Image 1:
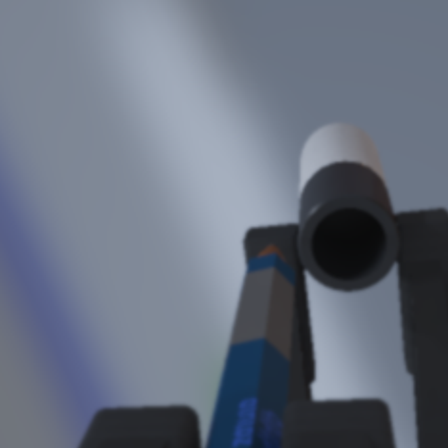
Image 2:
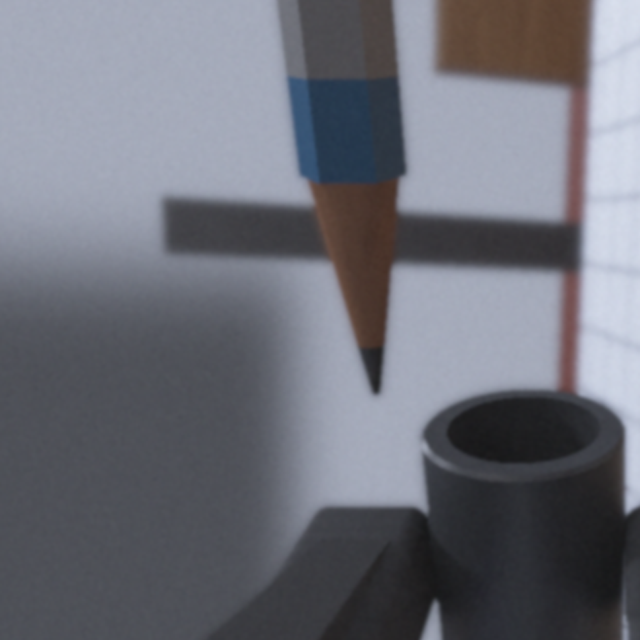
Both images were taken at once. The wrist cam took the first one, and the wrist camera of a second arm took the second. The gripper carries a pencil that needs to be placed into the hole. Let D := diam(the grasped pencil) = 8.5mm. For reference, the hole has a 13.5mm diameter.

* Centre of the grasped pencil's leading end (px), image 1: (273, 245)
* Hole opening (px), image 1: (349, 244)
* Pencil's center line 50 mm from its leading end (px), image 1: (257, 356)
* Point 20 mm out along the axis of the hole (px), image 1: (353, 287)
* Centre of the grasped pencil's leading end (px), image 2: (376, 394)
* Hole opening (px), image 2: (524, 428)
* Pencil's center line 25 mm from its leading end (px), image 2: (344, 91)
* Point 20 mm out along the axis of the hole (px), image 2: (513, 197)
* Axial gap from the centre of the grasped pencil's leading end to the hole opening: 2.2 mm
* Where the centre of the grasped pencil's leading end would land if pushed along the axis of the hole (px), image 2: (379, 416)
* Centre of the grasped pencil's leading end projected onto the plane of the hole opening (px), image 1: (273, 241)
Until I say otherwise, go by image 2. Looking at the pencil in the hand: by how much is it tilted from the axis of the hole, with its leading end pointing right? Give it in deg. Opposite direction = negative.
-1
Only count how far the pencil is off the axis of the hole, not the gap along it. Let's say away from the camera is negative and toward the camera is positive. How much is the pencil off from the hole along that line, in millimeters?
-4.5 mm
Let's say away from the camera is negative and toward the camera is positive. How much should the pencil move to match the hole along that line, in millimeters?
+4.5 mm
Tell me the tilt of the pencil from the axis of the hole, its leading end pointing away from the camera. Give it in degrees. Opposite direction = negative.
-3
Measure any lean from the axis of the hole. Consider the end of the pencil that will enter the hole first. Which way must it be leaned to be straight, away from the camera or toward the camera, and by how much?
Away from the camera, 3°
